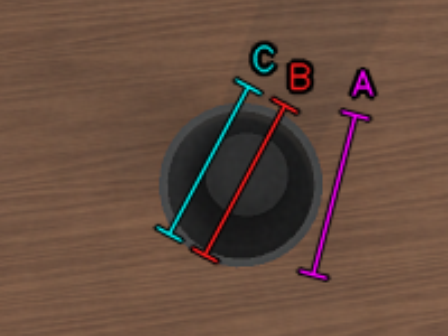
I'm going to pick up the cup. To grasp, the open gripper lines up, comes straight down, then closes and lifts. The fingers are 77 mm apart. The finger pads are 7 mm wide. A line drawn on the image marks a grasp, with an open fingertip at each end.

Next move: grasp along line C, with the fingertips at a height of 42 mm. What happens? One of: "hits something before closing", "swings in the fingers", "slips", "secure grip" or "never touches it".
secure grip
